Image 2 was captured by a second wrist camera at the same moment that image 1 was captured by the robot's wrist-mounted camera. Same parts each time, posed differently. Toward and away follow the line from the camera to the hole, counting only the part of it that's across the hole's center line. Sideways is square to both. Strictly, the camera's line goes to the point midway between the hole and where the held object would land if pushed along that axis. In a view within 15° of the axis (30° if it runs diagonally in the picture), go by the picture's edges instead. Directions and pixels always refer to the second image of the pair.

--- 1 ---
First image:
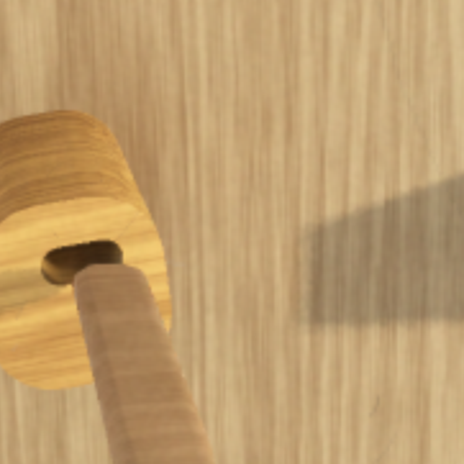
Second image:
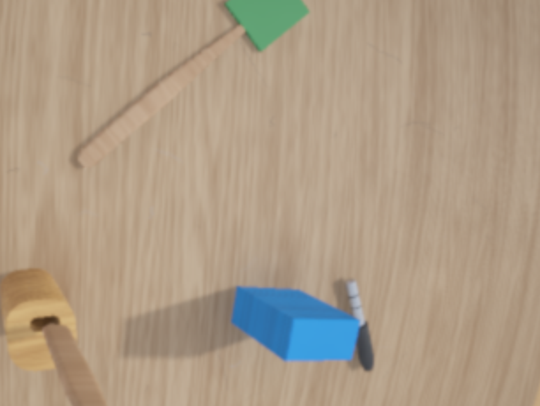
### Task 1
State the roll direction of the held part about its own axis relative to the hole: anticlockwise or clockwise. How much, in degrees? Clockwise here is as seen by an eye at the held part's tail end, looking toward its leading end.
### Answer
8.8 deg clockwise
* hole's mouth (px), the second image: (45, 323)

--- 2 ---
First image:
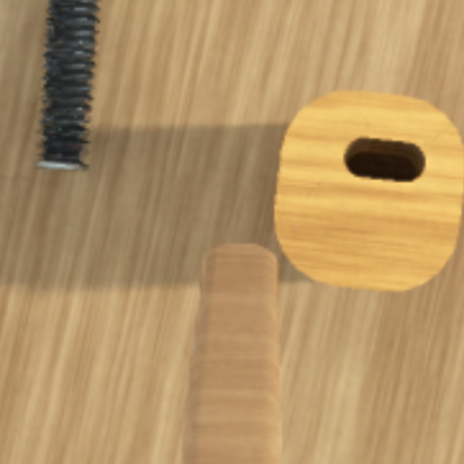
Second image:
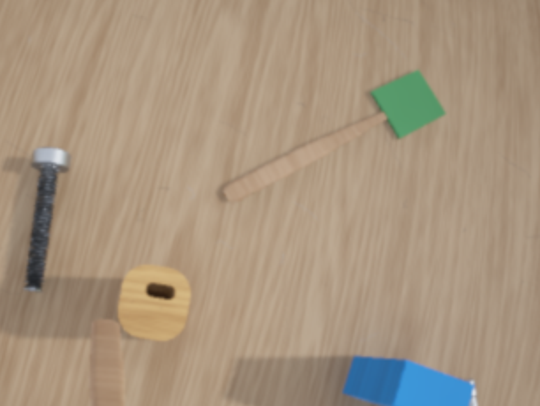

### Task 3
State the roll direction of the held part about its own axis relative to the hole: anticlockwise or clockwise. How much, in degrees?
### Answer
3.5 deg anticlockwise

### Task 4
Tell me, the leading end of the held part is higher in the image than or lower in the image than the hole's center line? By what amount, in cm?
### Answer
1.20 cm lower
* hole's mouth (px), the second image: (160, 291)

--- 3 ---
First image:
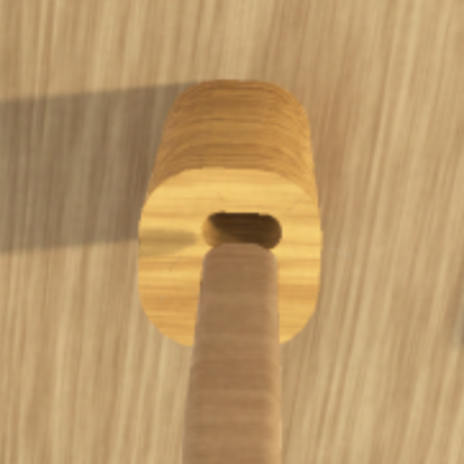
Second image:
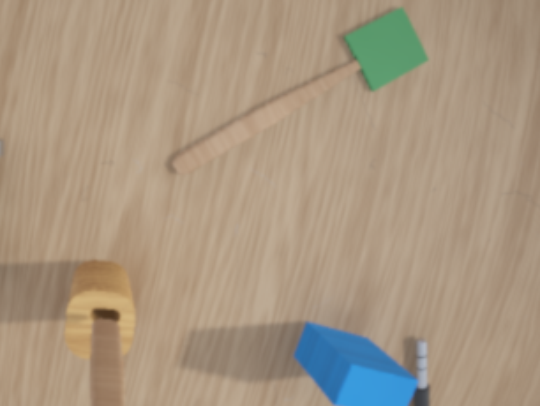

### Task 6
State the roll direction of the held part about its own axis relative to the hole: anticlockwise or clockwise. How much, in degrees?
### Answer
0.0 deg

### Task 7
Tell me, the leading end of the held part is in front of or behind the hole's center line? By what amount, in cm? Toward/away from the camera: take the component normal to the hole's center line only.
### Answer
0.00 cm
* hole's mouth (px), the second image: (105, 315)
